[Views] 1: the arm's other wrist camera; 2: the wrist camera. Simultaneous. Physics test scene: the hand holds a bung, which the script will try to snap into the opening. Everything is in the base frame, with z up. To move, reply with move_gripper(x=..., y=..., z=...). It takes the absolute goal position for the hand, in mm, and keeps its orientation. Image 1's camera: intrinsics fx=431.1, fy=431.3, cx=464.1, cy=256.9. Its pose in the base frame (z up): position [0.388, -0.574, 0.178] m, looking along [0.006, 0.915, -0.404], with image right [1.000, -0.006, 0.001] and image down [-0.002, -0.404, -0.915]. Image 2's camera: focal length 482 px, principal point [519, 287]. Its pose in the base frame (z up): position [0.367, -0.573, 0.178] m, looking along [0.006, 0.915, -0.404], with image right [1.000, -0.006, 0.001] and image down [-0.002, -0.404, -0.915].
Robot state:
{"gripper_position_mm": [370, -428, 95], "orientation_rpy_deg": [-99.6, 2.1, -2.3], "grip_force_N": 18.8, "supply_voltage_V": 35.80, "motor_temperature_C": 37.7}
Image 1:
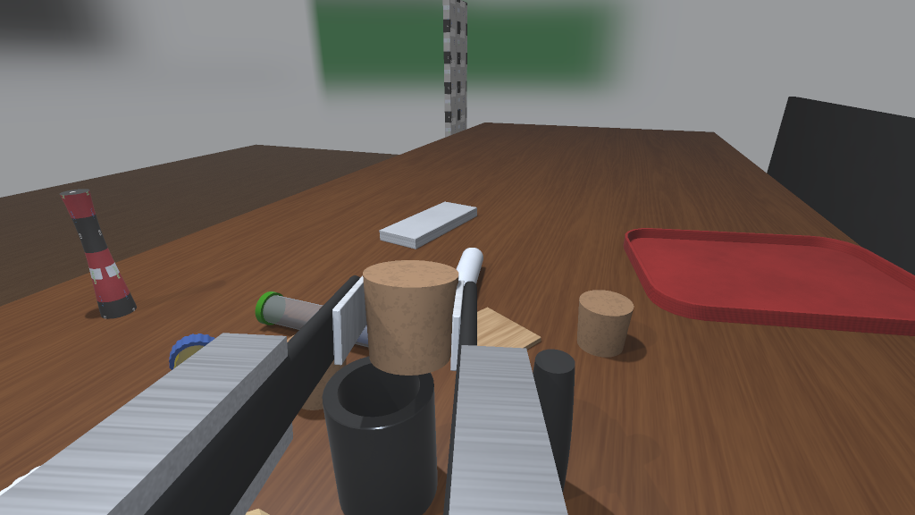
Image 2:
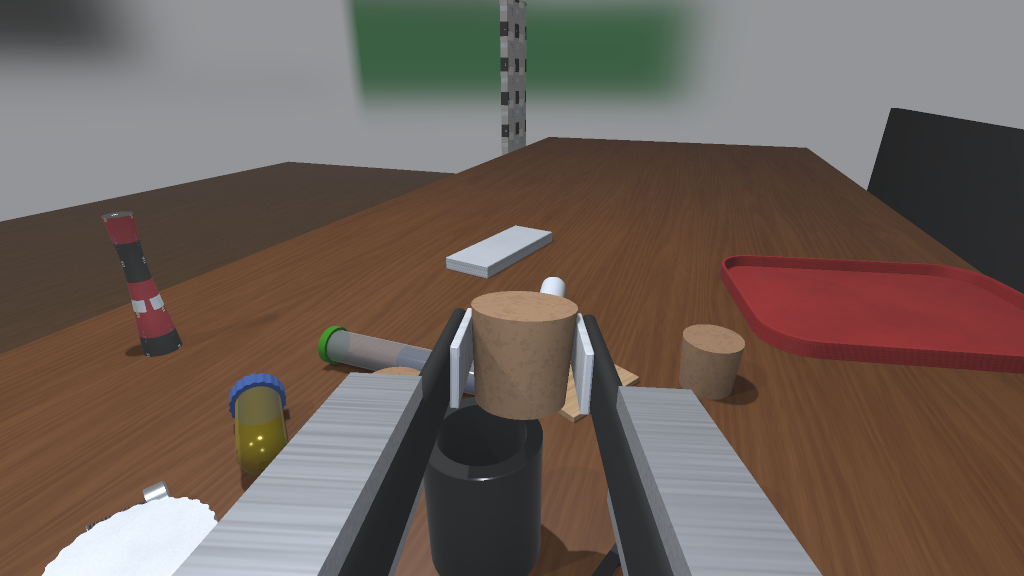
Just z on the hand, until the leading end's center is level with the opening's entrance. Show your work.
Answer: Now at [370, -428, 95]
Move by [0, 0, -18]
x: 370 + 0 = 370
y: -428 + 0 = -428
z: 95 - 18 = 77
Final answer: move_gripper(x=370, y=-428, z=77)
